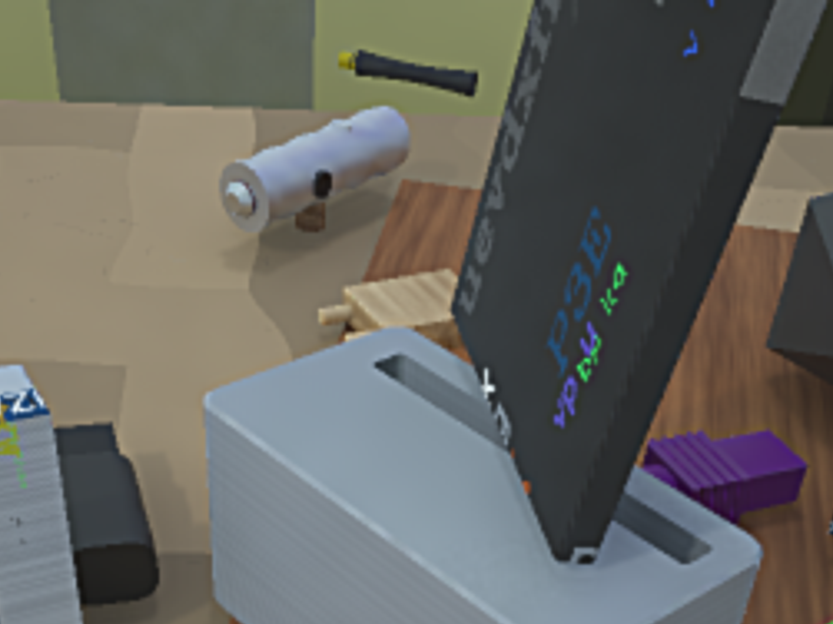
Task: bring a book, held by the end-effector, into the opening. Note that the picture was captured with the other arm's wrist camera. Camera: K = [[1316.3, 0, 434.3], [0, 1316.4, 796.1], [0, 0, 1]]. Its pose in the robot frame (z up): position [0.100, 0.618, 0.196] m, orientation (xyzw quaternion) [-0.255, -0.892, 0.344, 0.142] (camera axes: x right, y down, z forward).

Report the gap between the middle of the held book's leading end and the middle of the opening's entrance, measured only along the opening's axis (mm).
4.2 mm

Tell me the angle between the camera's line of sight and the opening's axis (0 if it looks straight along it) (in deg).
59 degrees

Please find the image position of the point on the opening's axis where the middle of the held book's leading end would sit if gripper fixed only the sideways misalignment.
(533, 431)

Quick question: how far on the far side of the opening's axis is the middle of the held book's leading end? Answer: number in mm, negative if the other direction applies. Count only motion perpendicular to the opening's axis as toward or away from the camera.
1.8

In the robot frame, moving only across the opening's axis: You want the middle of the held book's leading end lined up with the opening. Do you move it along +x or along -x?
-x

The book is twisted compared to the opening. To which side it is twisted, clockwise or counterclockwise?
Clockwise

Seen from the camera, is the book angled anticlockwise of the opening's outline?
No

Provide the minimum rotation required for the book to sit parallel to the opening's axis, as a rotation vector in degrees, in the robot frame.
[6, 8, 0]

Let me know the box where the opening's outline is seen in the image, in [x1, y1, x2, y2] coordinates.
[369, 352, 716, 566]

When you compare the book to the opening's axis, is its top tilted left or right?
right

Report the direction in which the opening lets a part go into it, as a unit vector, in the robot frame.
[0.00, 0.00, -1.00]

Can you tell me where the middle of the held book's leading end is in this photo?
(514, 424)

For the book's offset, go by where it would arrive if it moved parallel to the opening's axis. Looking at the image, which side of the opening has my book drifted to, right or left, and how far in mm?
Left, 4.1 mm

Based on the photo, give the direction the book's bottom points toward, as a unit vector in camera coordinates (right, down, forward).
[-0.24, 0.66, 0.71]

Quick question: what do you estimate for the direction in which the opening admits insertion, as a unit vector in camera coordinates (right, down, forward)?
[-0.08, 0.69, 0.72]

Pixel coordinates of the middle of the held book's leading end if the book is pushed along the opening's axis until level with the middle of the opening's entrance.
(511, 442)

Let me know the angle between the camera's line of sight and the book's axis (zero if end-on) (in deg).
61 degrees

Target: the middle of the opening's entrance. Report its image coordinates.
(530, 450)
